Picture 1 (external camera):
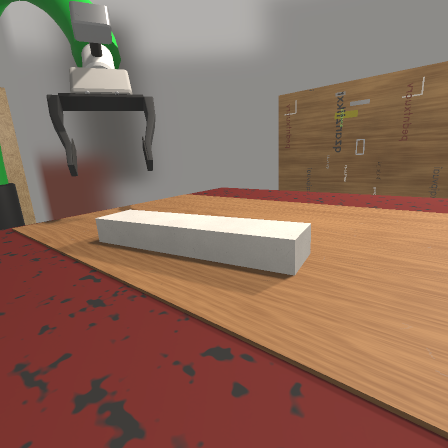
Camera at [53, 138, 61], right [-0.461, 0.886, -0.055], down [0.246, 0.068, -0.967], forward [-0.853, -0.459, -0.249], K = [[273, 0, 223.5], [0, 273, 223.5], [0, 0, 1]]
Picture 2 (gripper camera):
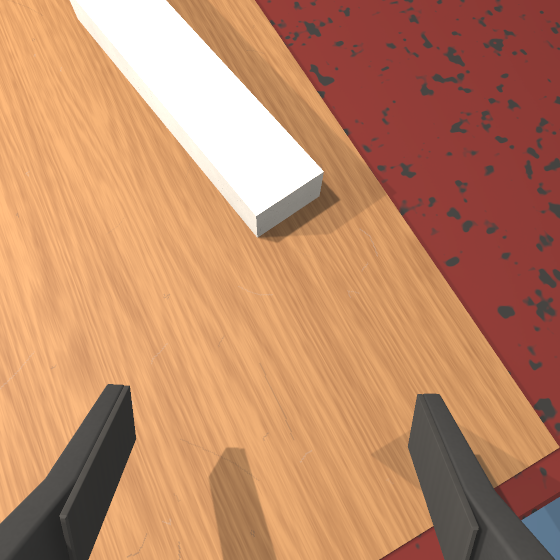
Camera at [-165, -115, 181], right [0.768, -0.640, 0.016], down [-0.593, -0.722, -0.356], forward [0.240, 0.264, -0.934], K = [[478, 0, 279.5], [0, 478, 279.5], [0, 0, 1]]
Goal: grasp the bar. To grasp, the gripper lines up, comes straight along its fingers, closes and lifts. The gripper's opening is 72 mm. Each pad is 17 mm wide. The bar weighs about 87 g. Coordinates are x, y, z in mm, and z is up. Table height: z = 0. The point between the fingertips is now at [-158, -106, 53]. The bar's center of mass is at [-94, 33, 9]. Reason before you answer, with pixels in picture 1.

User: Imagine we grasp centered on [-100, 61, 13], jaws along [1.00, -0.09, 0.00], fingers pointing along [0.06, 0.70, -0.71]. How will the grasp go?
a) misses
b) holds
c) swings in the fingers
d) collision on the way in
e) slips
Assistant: Open fingertips: [197, 247] and [255, 218]
Their height above the table: 13 mm
Way in: clear.
The fingers overlap it by 17 mm from their tips.
Width at the pads: 34 mm
Once gripped, the pads press on it about 5° from head-on.
Weight: about 87 g
Center of mass: [190, 233]
The pads can hold that.
Answer: b
